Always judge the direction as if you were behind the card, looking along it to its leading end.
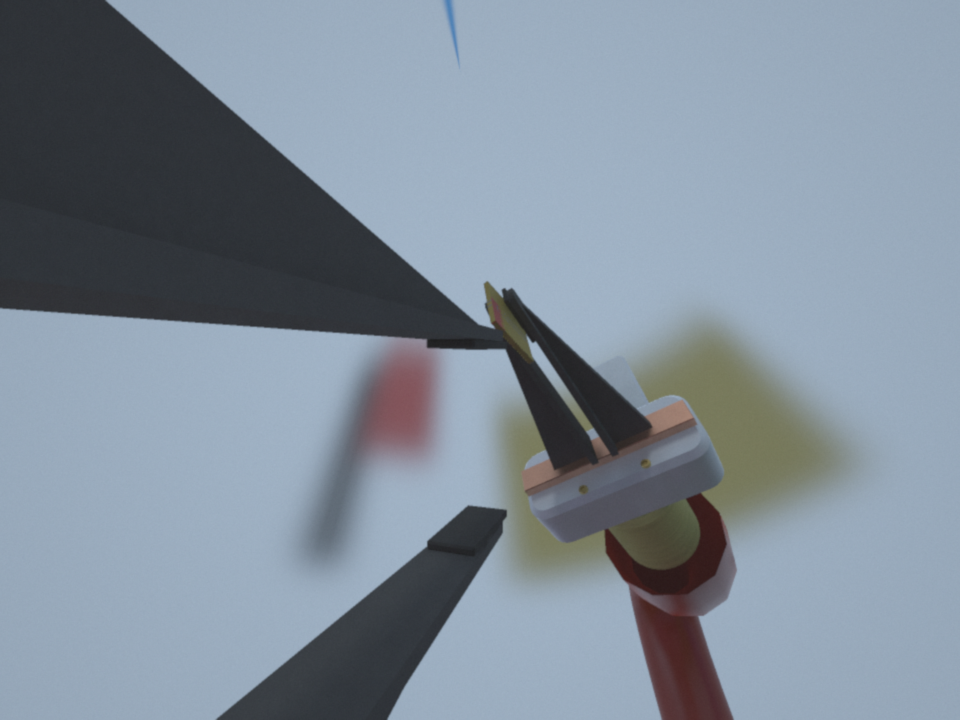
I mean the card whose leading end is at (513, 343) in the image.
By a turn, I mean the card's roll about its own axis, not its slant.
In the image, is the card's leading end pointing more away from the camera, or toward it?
Toward
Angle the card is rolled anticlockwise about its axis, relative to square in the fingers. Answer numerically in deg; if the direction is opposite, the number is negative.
-6.8
